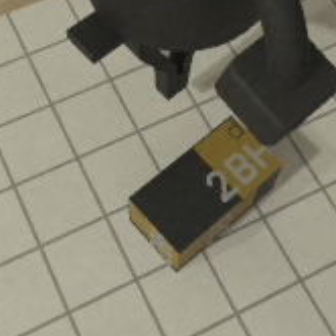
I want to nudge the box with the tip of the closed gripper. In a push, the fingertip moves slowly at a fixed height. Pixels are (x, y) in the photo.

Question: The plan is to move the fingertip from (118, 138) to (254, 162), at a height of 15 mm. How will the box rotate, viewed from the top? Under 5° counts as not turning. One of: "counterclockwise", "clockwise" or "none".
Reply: clockwise
